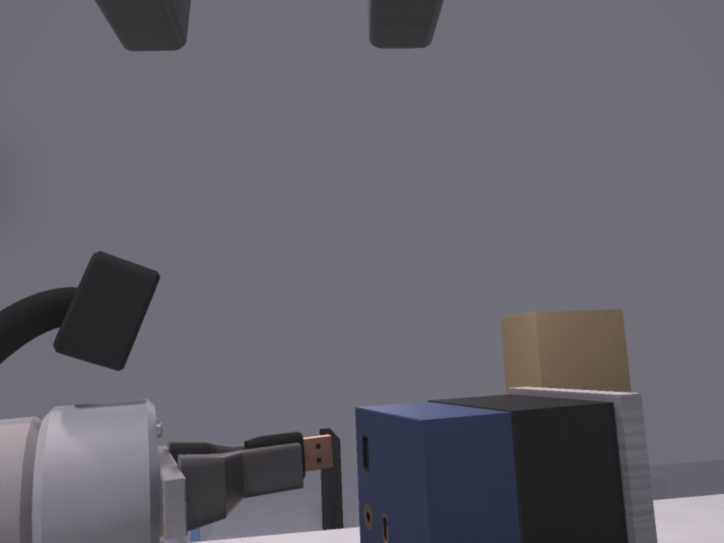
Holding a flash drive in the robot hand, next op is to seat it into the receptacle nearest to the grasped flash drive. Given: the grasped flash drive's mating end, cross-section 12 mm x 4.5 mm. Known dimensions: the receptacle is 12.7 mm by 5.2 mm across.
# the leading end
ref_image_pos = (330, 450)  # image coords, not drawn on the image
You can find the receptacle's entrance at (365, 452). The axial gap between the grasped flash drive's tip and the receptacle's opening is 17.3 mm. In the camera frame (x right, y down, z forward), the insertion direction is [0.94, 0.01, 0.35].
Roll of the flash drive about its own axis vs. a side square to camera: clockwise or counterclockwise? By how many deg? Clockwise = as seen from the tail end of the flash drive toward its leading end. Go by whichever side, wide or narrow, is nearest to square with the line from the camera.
clockwise, 7°
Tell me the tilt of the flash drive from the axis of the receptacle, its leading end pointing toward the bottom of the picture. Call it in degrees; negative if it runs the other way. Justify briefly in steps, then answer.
Leading end at (330, 450)
10 mm back along its center line: (306, 454)
If it were straight, that would be at (306, 453)
The difference has a component of 0.9 px toward the bottom of the picture
At about 2.72 px/mm, that's 0.9 / 2.72 = 0.3 mm
Its tail end leans asin(0.3 / 10) = 2° that way, so its leading end points toward the top of the picture
Final answer: -2
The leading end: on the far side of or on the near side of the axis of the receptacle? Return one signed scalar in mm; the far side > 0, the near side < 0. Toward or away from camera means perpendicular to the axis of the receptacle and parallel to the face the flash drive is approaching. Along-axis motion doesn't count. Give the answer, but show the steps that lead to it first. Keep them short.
Leading end at (330, 450), receptacle at (365, 452)
Gap along the axis ≈ 17.3 mm
Pushed straight in, it lands at (372, 446)
Its miss has a component of 7.0 px to the near side
Scale that way ≈ 0.86 px/mm
Offset = 7.0 / 0.86 = 8.1 mm
Final answer: -8.1
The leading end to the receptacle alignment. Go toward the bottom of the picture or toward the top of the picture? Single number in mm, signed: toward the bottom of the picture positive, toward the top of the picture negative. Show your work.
Leading end at (330, 450), receptacle at (365, 452)
Gap along the axis ≈ 17.3 mm
Pushed straight in, it lands at (372, 446)
Its miss has a component of 5.5 px toward the top of the picture
Scale that way ≈ 2.57 px/mm
Offset = 5.5 / 2.57 = 2.1 mm
Final answer: 2.1
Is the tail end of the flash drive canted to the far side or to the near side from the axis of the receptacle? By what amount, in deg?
near side, 1°
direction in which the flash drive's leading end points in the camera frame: [0.93, -0.02, 0.37]
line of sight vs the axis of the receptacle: 70°
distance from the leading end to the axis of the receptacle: 8.4 mm
